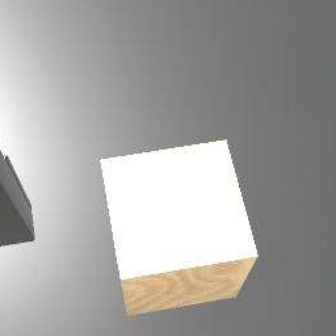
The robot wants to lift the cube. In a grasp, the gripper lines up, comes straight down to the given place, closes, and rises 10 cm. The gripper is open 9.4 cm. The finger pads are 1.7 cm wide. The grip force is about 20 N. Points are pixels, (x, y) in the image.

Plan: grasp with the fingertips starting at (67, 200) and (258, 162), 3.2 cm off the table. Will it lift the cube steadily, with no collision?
Yes
